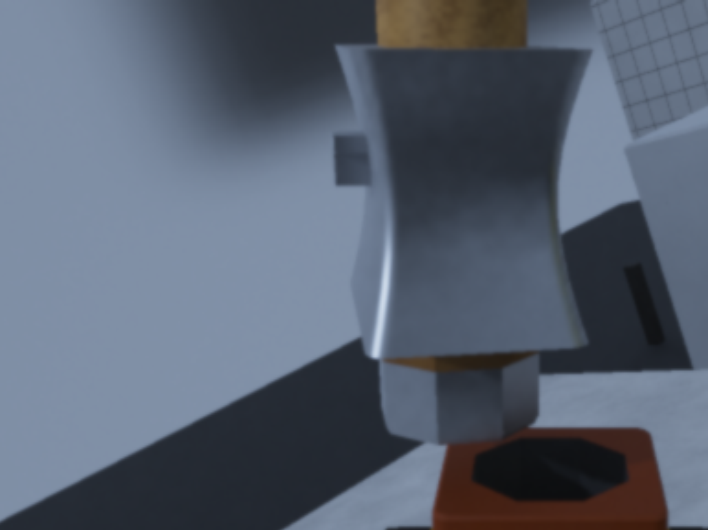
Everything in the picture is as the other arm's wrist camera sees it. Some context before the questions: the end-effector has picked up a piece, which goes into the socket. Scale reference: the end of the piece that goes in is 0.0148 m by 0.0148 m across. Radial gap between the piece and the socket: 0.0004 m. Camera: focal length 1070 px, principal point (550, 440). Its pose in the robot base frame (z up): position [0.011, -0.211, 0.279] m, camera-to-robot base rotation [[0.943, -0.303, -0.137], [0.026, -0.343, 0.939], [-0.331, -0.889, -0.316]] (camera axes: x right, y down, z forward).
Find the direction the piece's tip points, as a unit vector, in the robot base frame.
[-0.34, 0.01, -0.94]
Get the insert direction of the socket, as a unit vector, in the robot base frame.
[-0.33, 0.05, -0.94]
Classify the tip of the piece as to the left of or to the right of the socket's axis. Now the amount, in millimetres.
Left, 9.0 mm
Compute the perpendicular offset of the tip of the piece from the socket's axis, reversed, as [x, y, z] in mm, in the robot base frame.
[8.5, -0.3, -3.0]
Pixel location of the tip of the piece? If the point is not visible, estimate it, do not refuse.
(459, 418)
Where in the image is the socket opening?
(550, 467)
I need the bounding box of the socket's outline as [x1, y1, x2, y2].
[471, 437, 628, 501]
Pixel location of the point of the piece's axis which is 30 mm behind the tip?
(451, 103)
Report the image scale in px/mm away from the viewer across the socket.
4.1
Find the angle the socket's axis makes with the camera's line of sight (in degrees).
66°
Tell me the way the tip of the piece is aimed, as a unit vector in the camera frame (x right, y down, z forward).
[-0.01, 0.93, 0.35]
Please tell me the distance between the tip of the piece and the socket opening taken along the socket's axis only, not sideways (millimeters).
5.1 mm
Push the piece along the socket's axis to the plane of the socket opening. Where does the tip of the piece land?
(461, 465)
